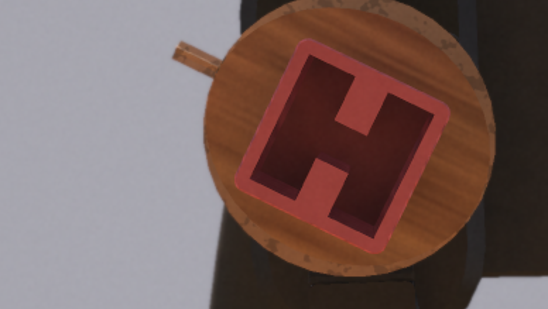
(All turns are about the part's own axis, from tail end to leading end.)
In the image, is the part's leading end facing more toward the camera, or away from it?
Toward

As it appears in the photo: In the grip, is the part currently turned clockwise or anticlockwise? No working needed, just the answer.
Clockwise

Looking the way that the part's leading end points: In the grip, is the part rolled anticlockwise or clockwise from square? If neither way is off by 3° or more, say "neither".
Anticlockwise
